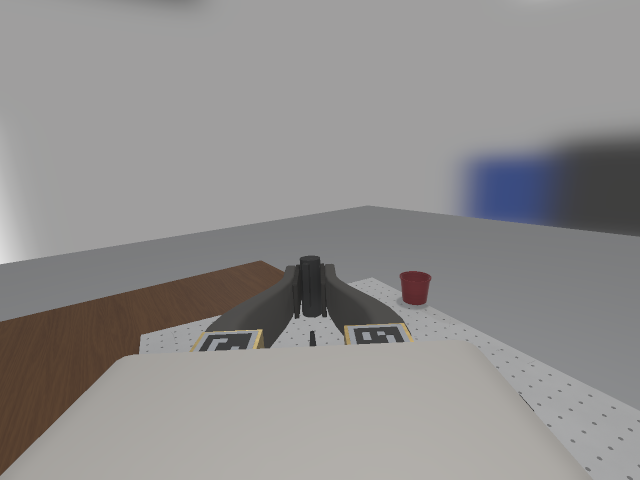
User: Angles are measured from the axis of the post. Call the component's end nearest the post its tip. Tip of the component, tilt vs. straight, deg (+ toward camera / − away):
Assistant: 2.9°

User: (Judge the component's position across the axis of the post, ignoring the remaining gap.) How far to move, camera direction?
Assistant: 5.7 mm toward the camera.
